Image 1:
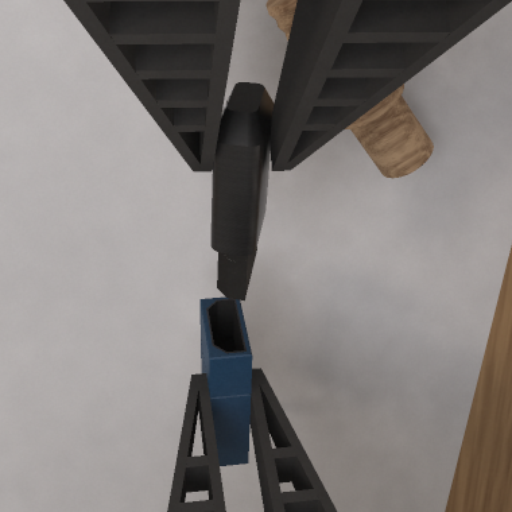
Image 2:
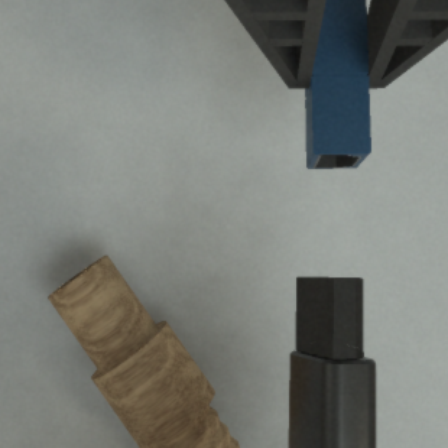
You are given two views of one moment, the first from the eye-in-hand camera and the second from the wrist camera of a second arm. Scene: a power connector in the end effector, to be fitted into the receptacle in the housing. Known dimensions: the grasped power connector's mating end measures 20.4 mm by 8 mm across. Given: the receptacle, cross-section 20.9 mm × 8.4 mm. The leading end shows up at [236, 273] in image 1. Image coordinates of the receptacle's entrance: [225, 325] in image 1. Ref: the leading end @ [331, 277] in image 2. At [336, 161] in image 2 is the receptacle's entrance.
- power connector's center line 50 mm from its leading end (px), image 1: [245, 111]
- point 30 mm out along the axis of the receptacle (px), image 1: [225, 247]
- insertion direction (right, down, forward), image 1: [0.02, 0.81, 0.58]
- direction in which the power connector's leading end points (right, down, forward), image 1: [-0.01, 0.81, 0.58]
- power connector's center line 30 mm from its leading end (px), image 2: [330, 428]
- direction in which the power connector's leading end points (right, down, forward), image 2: [0.02, -0.98, 0.21]
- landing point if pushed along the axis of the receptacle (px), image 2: [328, 158]
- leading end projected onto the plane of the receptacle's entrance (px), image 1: [235, 338]

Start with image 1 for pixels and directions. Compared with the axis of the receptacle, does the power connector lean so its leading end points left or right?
left

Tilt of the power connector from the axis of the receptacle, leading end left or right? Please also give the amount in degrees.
left, 1.6 degrees

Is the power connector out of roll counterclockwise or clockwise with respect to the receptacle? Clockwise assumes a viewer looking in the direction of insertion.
clockwise

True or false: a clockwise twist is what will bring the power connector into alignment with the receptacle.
False

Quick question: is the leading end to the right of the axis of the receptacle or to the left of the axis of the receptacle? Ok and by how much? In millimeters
right, 3.1 mm

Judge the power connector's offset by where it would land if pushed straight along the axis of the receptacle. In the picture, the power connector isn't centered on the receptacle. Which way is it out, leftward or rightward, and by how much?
Rightward, 3.1 mm

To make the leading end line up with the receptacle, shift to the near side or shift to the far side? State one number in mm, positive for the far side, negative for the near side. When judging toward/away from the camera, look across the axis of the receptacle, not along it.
5.2

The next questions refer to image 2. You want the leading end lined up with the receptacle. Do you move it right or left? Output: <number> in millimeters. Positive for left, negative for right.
-1.7
